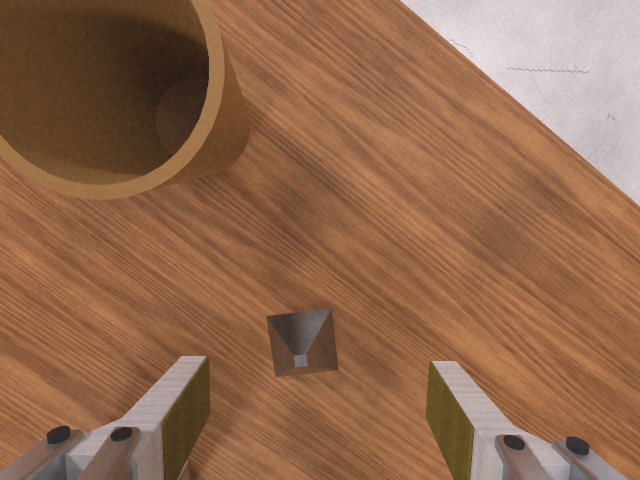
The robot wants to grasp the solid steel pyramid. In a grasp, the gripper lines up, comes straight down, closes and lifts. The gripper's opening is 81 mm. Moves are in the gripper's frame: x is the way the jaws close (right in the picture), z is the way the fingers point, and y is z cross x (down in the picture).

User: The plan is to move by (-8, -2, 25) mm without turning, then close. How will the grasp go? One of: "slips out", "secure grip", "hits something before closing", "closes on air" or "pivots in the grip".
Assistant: slips out

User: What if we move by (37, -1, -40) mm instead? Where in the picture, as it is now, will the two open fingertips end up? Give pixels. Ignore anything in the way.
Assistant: (301, 465) and (611, 471)
